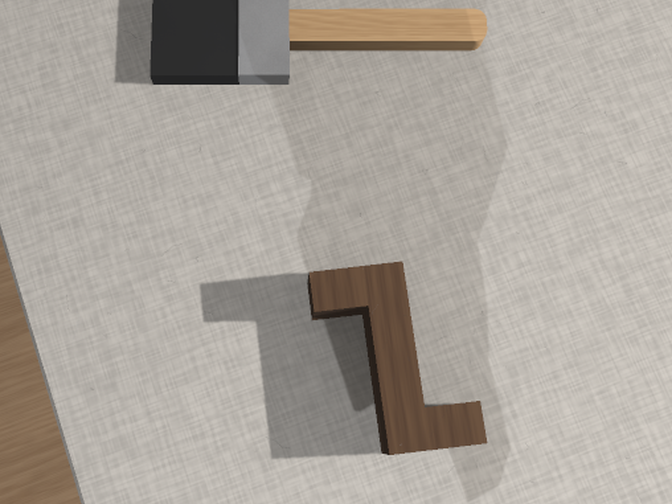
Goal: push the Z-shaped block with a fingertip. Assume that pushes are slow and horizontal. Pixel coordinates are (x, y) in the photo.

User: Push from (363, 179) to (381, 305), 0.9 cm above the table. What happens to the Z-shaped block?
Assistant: It slides along with almost no turn.

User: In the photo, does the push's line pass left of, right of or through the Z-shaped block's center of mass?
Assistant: Through it

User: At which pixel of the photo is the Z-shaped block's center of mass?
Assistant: (391, 358)

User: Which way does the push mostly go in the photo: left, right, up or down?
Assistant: down
